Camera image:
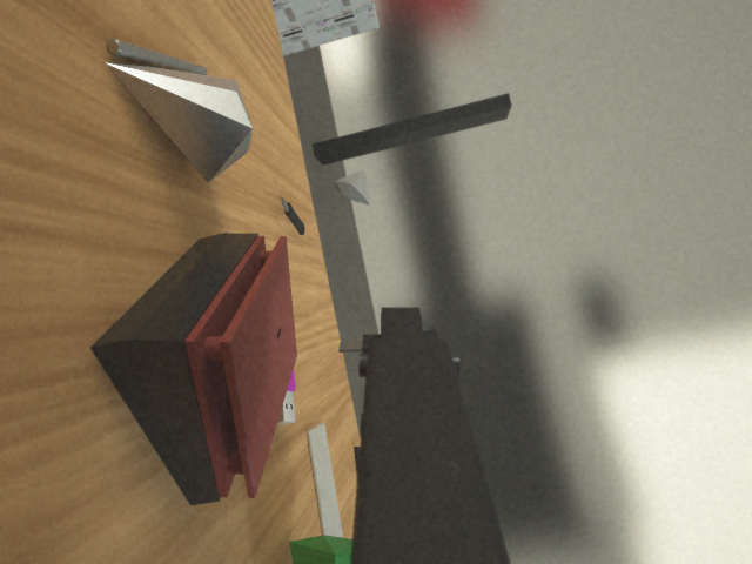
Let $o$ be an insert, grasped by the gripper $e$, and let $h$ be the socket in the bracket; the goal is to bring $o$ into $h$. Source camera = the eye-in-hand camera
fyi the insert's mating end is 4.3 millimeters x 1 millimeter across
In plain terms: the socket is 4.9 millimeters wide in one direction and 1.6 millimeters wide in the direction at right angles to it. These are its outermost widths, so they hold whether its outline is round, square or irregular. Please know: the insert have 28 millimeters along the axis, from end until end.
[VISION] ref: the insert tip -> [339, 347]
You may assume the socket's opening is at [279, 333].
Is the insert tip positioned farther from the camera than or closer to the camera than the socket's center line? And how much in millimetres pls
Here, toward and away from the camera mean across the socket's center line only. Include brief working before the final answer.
Tip at [339, 347], socket at [279, 333]
Gap along the axis ≈ 18.0 mm
Pushed straight in, it lands at [278, 346]
Its miss has a component of 0.5 px closer to the camera
Scale that way ≈ 0.78 px/mm
Offset = 0.5 / 0.78 = 0.6 mm
So: Closer, 0.6 mm

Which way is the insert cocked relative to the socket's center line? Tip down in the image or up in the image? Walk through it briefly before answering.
Tip at [339, 347]
10 mm back along its center line: [373, 344]
If it were straight, that would be at [373, 347]
The difference has a component of 2.8 px up in the image
At about 3.49 px/mm, that's 2.8 / 3.49 = 0.8 mm
Its rear end leans asin(0.8 / 10) = 5° that way, so its tip points down in the image
So: Down

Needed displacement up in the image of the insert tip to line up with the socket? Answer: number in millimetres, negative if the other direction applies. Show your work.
Tip at [339, 347], socket at [279, 333]
Gap along the axis ≈ 18.0 mm
Pushed straight in, it lands at [278, 346]
Its miss has a component of 12.5 px down in the image
Scale that way ≈ 3.45 px/mm
Offset = 12.5 / 3.45 = 3.6 mm
So: 3.6

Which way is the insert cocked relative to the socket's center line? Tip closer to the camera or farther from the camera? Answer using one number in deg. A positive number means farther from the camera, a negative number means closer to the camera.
5

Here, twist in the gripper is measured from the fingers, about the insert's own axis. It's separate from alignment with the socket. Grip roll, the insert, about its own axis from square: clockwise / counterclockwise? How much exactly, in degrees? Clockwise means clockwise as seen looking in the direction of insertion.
Hard to tell from this view: probably between 1 degree clockwise and 36 degrees counterclockwise. I'd look again from closer, or from another side.

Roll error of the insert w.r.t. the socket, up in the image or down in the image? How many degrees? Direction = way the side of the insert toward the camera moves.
Hard to tell from this view: probably between 10 degrees up and 28 degrees down. A closer look or another angle would help.

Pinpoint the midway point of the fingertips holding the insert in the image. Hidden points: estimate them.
[399, 331]

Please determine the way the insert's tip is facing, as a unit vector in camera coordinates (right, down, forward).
[-0.99, 0.08, 0.10]

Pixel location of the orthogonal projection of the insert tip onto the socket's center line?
[340, 334]
